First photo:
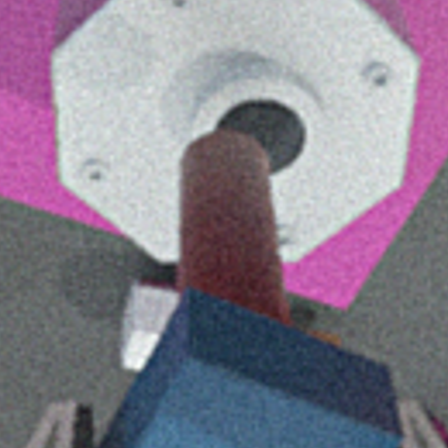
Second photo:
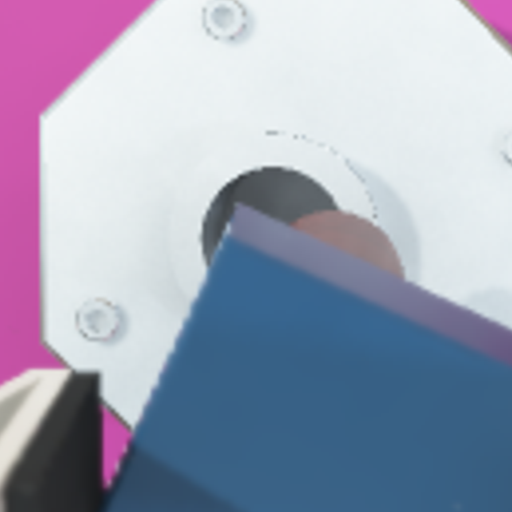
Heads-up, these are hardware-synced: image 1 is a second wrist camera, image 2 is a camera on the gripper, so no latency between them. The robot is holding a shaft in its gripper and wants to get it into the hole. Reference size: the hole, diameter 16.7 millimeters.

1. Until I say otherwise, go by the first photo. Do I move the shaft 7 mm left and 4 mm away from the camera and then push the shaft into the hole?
No. That move goes the wrong way. Swing the shaft's tail end 7° away from the camera, pivoting on its tip. Shift the shaft 7 mm right and 4 mm away from the camera. Then guide it straight in.
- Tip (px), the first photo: (223, 170)
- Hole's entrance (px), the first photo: (259, 138)
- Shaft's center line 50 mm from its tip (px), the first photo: (235, 350)
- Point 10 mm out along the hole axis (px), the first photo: (263, 170)
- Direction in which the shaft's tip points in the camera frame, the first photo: [0.00, -0.59, 0.81]
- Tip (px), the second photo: (332, 280)
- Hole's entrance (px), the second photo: (273, 239)
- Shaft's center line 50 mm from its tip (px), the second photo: (330, 401)
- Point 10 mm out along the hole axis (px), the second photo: (269, 244)
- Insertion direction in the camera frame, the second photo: [0.01, -0.10, 0.99]
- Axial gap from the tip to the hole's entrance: 15 mm
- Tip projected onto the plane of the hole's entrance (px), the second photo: (334, 269)
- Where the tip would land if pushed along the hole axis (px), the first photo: (219, 121)
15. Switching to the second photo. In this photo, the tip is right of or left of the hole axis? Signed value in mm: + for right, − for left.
7
